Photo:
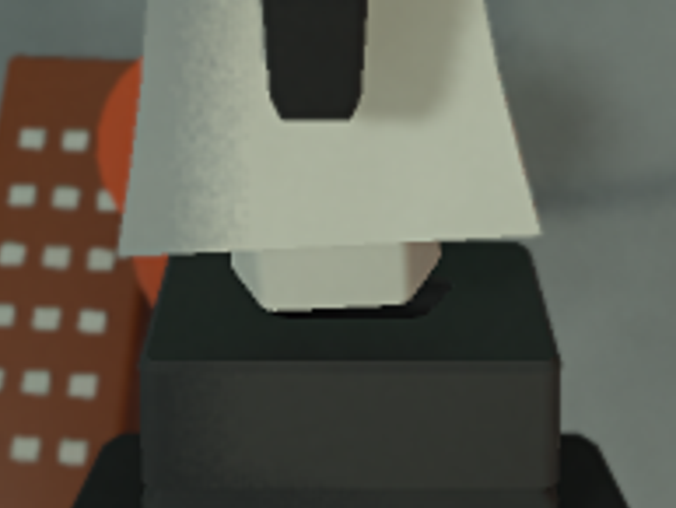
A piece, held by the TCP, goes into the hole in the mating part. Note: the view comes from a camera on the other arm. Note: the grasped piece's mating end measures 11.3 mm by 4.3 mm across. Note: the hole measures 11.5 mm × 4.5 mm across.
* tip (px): [336, 285]
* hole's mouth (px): [350, 296]
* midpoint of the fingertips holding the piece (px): [319, 54]
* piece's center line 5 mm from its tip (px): [330, 200]
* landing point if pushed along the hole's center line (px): [336, 339]

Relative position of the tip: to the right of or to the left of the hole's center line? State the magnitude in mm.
left, 0.8 mm

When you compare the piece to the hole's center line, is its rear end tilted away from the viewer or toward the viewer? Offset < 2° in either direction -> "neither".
toward

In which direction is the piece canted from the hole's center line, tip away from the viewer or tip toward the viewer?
away

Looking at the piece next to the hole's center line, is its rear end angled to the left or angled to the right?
left

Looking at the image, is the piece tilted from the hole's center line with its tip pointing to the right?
yes

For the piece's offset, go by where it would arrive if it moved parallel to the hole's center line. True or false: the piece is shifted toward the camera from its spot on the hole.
True

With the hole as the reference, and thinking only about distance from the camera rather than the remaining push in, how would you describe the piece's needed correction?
Further from the camera
